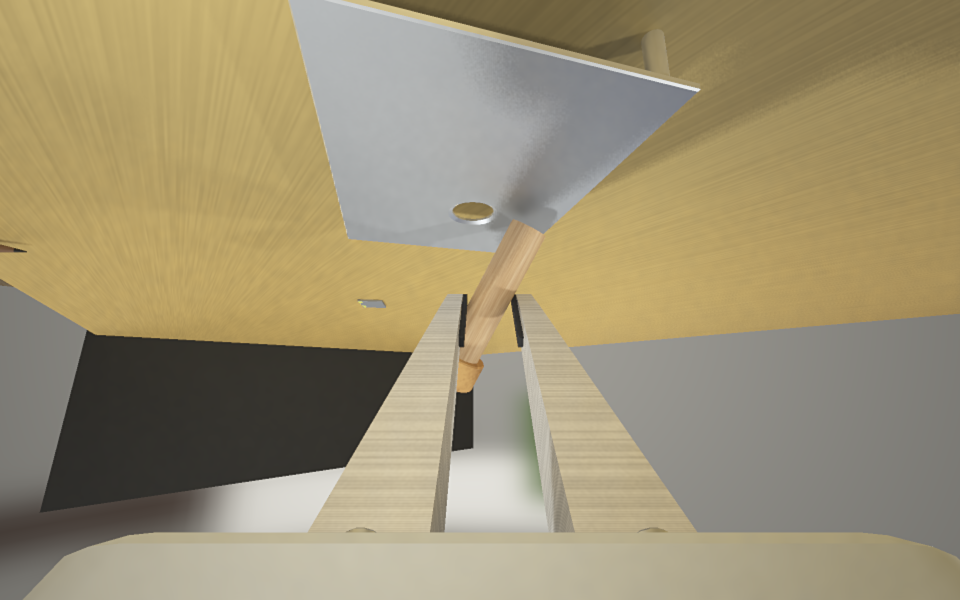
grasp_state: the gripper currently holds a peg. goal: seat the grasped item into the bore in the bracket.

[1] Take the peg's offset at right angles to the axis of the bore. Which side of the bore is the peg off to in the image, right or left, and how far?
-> Right, 21 mm
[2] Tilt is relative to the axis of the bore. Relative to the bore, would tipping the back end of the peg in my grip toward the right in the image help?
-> Yes
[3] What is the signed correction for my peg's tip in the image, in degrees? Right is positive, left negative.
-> -29°
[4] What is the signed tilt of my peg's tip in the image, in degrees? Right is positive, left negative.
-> 29°
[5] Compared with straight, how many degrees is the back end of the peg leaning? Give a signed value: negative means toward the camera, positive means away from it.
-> +20°
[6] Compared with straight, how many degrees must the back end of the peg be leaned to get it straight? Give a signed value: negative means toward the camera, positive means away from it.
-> -20°
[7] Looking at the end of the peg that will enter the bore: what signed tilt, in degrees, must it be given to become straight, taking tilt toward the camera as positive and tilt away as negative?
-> -20°
